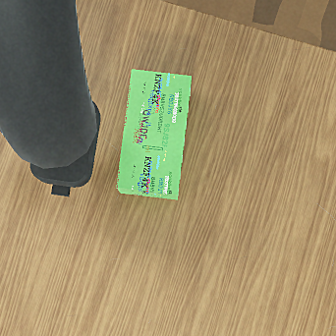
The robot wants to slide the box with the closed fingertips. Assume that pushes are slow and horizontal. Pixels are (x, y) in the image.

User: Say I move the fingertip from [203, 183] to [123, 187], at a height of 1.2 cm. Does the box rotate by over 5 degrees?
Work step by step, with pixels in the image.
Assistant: In the image, it goes mostly left.
The center of mass is at [155, 136].
The push's line passes below the center of mass.
Pushing left, below the center of mass, turns it clockwise.
Answer: Yes
